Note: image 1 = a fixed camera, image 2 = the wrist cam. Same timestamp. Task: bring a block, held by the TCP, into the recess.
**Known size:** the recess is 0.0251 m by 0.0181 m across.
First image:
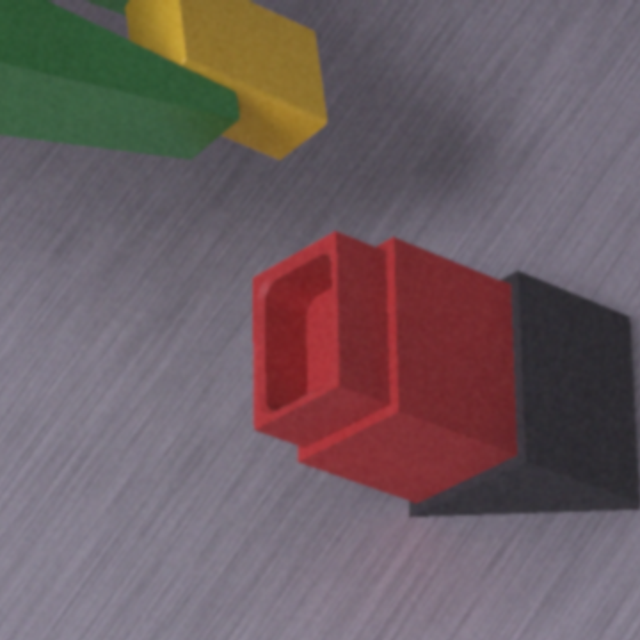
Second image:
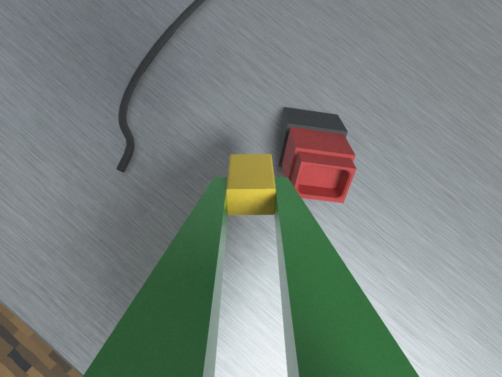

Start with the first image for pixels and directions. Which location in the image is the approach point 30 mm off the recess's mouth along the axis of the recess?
[155, 278]

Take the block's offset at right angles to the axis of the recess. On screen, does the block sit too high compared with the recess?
Yes

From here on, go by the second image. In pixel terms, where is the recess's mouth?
[323, 183]

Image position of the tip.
[250, 165]

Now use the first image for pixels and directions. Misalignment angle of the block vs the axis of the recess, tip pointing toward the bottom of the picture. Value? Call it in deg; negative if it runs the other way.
0

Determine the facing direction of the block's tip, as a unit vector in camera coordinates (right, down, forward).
[0.69, 0.23, 0.69]

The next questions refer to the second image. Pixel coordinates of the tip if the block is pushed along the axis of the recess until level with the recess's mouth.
[250, 160]

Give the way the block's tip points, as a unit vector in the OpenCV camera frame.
[0.00, -0.55, 0.84]

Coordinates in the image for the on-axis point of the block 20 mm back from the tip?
[250, 187]

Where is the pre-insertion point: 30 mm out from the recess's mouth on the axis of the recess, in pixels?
[335, 218]

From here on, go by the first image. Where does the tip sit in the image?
[297, 95]

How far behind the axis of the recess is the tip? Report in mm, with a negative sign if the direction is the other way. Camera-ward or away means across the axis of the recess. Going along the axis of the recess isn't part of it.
17.1

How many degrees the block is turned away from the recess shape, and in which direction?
8° counterclockwise

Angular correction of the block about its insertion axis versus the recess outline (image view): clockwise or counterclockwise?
clockwise

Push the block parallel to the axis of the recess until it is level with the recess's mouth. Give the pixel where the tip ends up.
[321, 106]

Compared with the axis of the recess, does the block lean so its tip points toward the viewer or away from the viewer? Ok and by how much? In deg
Away, 1°

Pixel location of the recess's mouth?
[294, 330]

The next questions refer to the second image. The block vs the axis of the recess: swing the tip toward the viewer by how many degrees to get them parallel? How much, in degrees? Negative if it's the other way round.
1

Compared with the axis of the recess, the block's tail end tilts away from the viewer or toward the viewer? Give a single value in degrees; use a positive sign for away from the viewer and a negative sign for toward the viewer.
-1
